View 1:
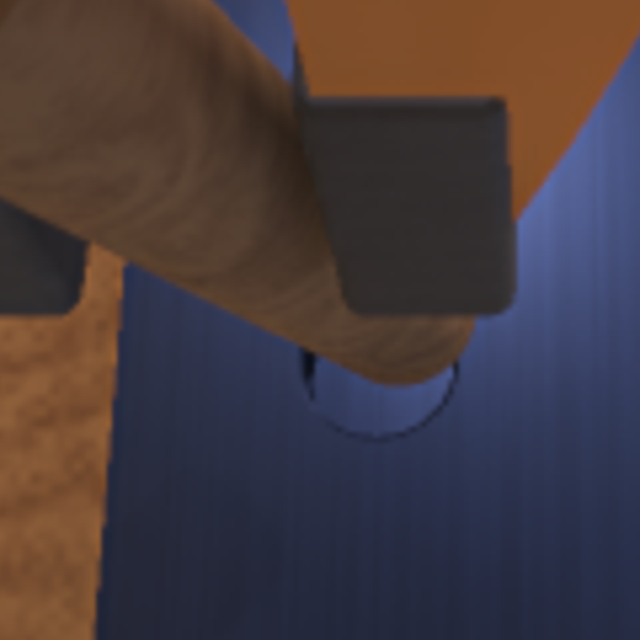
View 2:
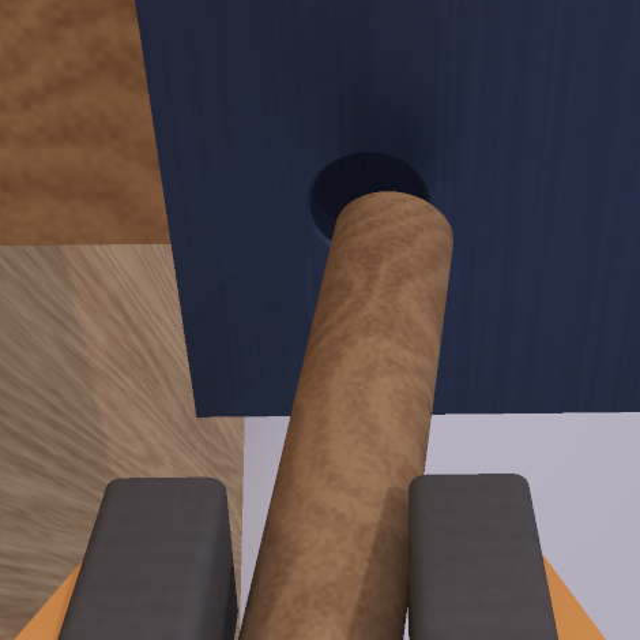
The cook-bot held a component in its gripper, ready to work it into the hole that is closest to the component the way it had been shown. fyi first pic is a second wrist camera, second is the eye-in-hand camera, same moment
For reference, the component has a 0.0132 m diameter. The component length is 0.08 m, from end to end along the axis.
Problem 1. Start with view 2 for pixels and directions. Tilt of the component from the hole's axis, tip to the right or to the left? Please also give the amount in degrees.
8 degrees right

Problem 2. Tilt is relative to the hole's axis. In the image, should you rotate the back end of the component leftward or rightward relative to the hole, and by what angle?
Rightward, 8°

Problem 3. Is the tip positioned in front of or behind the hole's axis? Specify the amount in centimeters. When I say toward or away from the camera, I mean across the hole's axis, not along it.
0.2 cm in front

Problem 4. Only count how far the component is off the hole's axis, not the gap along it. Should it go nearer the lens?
No

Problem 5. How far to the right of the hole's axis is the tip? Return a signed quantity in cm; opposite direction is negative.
0.3

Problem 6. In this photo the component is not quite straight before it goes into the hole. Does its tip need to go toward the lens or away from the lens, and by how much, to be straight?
Away from the lens, 8°

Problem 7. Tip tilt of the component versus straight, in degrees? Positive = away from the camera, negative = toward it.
-8°
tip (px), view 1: (401, 310)
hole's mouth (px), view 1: (378, 361)
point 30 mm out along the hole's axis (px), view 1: (335, 247)
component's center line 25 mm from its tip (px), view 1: (318, 249)
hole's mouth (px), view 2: (368, 206)
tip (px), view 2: (393, 237)
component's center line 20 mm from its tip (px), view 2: (369, 374)
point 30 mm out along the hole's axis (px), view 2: (368, 375)
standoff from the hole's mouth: 0.9 cm
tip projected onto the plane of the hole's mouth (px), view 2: (392, 192)
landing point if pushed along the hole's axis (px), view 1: (409, 341)
